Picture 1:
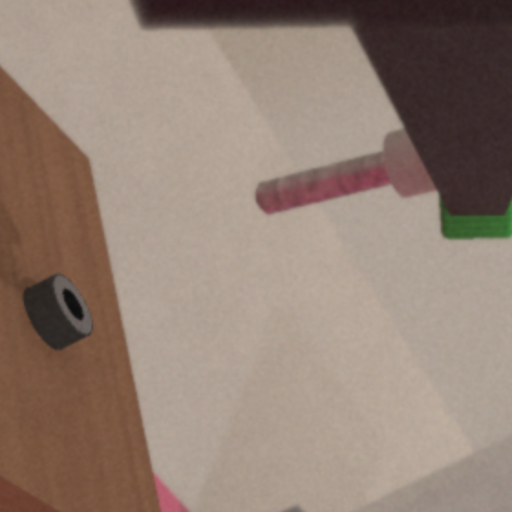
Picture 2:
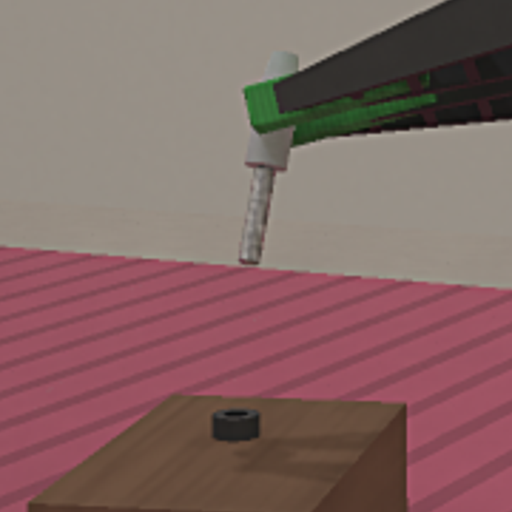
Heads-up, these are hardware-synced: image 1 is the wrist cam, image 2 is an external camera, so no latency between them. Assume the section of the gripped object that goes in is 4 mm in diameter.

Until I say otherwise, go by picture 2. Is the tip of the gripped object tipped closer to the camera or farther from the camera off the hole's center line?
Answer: Closer
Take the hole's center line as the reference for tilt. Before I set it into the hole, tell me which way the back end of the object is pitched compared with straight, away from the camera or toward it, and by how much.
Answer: Away from the camera by 18°
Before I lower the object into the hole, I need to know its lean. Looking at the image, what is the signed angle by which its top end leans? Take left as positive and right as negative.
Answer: -11°
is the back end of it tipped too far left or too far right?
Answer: right
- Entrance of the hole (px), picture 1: (72, 304)
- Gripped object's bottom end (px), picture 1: (261, 199)
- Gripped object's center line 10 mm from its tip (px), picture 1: (336, 180)
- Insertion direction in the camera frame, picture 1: [-0.90, 0.44, 0.07]
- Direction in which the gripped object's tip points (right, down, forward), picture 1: [-0.92, 0.19, 0.34]
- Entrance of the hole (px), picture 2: (236, 414)
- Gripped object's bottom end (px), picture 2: (248, 264)
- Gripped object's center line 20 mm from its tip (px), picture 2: (267, 156)
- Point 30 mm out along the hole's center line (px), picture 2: (234, 248)
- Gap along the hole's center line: 27 mm
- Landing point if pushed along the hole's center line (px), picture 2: (250, 413)
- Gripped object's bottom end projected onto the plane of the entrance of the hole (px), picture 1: (61, 298)
